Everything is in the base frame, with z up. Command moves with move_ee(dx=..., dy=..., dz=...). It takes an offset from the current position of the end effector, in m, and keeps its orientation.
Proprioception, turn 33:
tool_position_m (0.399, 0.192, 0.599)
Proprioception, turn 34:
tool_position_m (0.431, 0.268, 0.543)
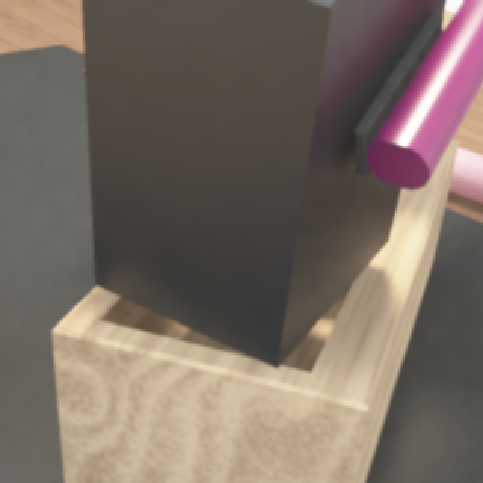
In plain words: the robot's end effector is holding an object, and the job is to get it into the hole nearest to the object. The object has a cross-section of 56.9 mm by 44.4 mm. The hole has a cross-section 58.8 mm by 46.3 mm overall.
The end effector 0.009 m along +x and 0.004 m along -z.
move_ee(dx=0.009, dy=0.000, dz=-0.004)
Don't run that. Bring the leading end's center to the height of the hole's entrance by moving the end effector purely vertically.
move_ee(dx=0.000, dy=0.000, dz=-0.006)
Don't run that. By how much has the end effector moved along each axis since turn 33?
(0.032, 0.076, -0.056)
